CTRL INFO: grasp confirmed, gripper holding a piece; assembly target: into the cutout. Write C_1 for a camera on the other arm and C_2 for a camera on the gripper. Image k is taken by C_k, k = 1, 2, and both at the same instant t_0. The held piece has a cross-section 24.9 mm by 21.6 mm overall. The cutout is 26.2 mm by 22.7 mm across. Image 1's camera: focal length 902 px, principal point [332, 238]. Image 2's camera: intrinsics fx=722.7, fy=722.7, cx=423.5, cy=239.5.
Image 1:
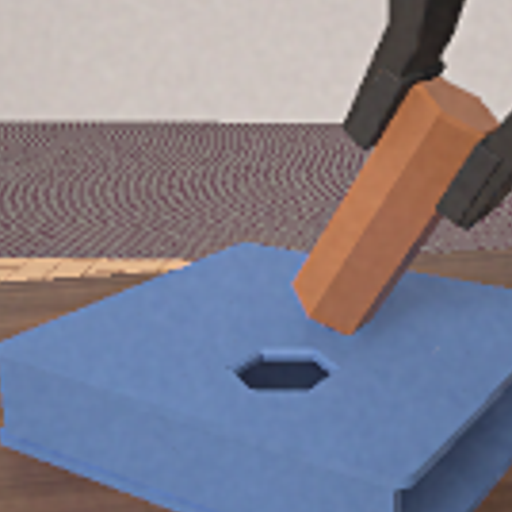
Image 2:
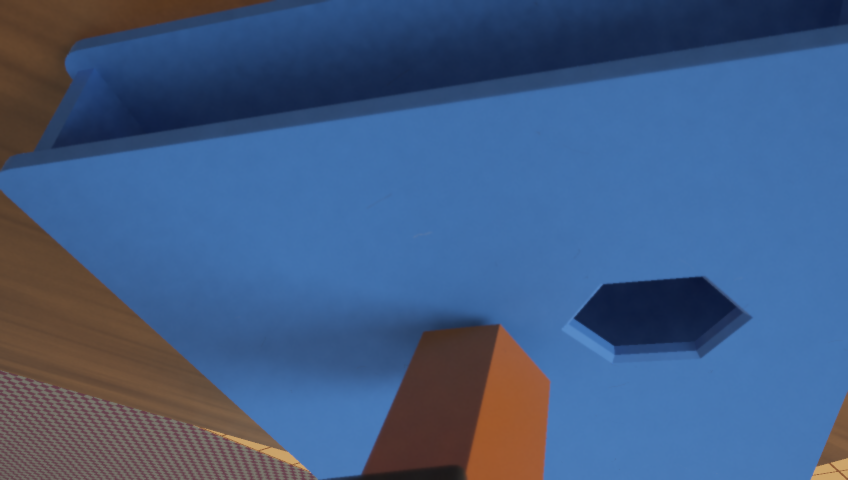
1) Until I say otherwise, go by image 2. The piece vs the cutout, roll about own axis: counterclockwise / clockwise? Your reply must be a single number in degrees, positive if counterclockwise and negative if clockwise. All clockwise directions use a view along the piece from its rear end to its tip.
+1

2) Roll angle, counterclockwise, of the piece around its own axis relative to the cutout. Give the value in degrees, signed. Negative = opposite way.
+1

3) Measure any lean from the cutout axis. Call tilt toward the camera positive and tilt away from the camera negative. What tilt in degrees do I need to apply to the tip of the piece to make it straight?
+33°

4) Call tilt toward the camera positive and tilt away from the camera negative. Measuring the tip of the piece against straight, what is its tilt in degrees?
-33°

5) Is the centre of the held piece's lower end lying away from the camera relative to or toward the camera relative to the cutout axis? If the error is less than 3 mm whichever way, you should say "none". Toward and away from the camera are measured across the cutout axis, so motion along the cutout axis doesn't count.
Away
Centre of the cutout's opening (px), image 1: [283, 368]
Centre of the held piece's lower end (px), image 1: [330, 304]
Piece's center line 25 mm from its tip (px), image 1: [372, 239]
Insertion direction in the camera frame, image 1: [0.01, 0.96, 0.28]
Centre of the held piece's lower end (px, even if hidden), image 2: [474, 383]
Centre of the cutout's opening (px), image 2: [653, 323]
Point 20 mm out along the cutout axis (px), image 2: [669, 449]
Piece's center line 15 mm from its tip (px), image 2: [460, 437]
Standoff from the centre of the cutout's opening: 6.6 mm
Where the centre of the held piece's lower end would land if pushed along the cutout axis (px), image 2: [476, 347]
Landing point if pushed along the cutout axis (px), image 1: [330, 327]

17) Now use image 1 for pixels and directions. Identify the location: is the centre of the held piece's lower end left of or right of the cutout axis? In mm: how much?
Right, 12.6 mm

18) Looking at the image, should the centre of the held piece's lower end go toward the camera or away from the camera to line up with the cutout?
Toward

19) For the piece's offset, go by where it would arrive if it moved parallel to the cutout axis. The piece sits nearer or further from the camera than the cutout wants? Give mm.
Further, 26.5 mm.
